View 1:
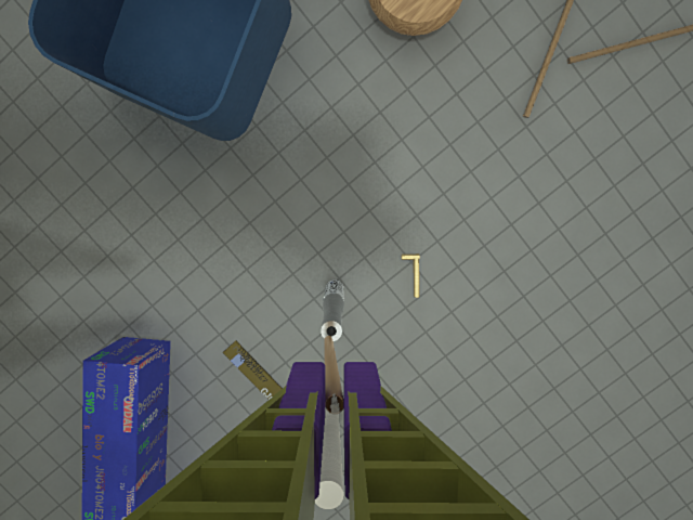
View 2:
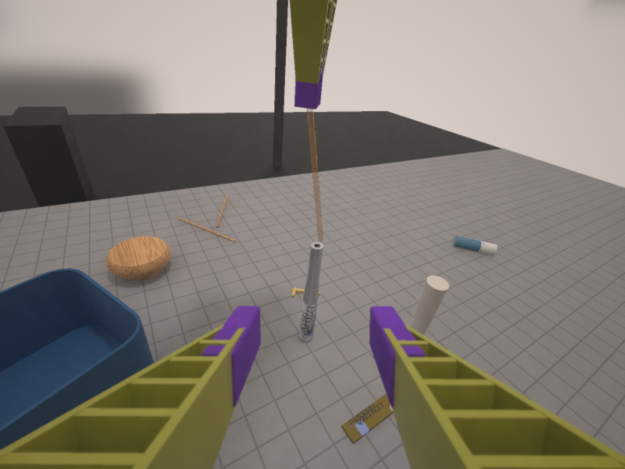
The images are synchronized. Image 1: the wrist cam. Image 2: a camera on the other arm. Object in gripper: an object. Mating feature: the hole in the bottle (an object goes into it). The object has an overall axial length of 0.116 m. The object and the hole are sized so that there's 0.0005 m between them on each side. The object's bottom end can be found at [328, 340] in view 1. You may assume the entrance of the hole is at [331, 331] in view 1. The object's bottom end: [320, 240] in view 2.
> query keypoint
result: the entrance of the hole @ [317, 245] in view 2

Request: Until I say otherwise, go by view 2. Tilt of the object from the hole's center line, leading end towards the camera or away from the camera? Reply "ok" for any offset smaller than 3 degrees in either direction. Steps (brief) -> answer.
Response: If it were straight, the object would be seen about 56° from end-on
It's seen about 60° from end-on
Its back end leans 60 - 56 = 4° away from the camera, so its leading end points towards the camera
Final answer: towards
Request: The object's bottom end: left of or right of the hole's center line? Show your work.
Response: Leading end at [320, 240], hole at [317, 245]
Gap along the axis ≈ 6.6 mm
Pushed straight in, it lands at [320, 247]
Its miss has a component of 3.1 px right
Scale that way ≈ 1.16 px/mm
Offset = 3.1 / 1.16 = 2.7 mm
Final answer: right
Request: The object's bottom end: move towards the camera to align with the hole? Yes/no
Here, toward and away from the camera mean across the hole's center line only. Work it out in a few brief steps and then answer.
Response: View 2: leading end at [320, 240], hole at [317, 245]
View 1: leading end at [328, 340], hole at [331, 331]
Let g be the gap along the axis, d the offset away from view 2's camera, and s the offset to the right in view 2
s ≈ 2.7 mm
In view 2 it looks 4.5 mm out along the axis: 0.82 g + 0.57 d = 4.5
In view 1 it looks -1.2 mm across the axis (right is positive): 0.99 d + 0.14 s = -1.2
Solving: g = 6.6 mm, d = -1.6 mm
Final answer: no
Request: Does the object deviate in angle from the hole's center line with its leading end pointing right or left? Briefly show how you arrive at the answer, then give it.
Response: Leading end at [320, 240]
50 mm back along its center line: [316, 184]
If it were straight, that would be at [328, 186]
The difference has a component of 12.1 px left
At about 1.31 px/mm, that's 12.1 / 1.31 = 9.2 mm
Its back end leans asin(9.2 / 50) = 11° that way, so its leading end points right
Final answer: right
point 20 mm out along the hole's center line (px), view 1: [330, 343]
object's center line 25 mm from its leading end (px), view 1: [329, 347]
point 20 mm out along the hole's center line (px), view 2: [319, 225]
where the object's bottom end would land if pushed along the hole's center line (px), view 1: [328, 336]
